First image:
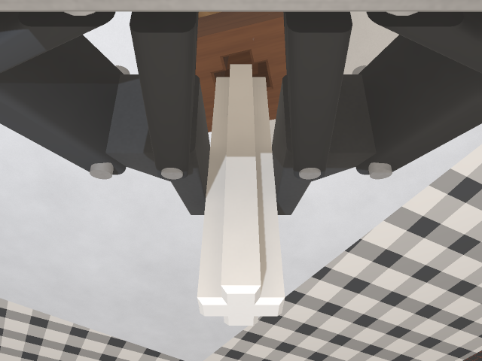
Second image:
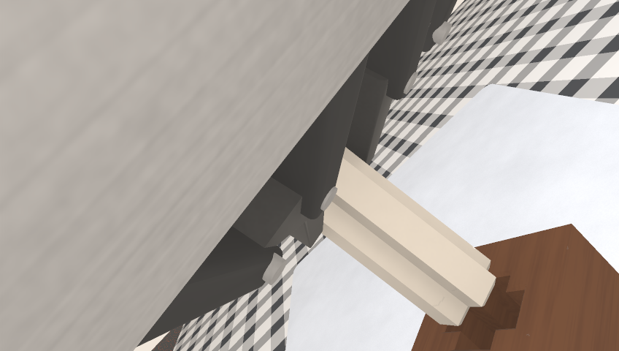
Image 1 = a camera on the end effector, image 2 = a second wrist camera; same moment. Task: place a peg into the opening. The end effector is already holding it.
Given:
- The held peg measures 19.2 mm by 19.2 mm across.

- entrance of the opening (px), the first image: (242, 80)
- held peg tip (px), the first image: (240, 84)
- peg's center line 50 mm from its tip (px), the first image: (240, 173)
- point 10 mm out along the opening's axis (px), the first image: (241, 90)
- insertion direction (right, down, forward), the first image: [0.03, -0.61, 0.79]
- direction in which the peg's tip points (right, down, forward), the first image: [0.00, -0.73, 0.69]
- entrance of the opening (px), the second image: (480, 309)
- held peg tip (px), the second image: (468, 295)
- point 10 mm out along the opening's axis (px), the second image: (455, 285)
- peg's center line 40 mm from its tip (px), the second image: (345, 199)
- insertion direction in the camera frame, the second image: [0.72, 0.67, 0.18]
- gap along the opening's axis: 6 mm
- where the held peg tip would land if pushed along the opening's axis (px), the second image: (483, 308)
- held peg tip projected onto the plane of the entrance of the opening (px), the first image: (241, 79)
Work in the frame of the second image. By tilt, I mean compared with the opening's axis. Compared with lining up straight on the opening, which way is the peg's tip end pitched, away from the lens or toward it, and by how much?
Toward the lens, 7.6°
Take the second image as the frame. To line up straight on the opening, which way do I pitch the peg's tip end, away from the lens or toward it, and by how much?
Away from the lens, 7.6°
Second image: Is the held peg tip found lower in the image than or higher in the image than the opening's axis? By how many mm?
higher, 1 mm
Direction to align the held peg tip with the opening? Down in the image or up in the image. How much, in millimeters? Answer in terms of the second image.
down, 1 mm
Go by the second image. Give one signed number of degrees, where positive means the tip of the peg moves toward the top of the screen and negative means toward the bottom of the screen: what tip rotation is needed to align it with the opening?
-5.5
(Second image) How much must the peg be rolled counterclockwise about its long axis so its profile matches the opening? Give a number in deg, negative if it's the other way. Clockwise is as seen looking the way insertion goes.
+13.8
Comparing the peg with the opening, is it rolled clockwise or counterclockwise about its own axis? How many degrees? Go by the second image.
clockwise, 13.8°
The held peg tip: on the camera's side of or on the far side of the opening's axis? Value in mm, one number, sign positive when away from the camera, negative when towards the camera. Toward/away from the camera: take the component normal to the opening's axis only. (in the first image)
-1
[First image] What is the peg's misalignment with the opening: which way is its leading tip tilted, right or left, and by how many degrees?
Left, 2.6 degrees
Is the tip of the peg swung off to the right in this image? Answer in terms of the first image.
No.
